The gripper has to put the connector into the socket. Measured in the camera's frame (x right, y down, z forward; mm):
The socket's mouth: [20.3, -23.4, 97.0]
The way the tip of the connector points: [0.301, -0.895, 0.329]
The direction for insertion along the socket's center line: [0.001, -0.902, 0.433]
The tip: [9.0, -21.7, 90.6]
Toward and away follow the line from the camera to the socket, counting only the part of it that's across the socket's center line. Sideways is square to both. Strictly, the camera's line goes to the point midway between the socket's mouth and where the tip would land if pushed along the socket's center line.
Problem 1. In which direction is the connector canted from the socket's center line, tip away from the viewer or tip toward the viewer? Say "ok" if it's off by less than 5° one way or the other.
ok

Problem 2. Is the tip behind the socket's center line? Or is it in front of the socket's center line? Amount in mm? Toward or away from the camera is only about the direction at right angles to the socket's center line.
in front, 7.2 mm

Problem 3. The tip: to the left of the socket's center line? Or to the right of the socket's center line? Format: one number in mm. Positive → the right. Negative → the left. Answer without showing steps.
-10.1

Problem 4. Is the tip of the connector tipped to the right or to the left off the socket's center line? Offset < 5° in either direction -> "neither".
right
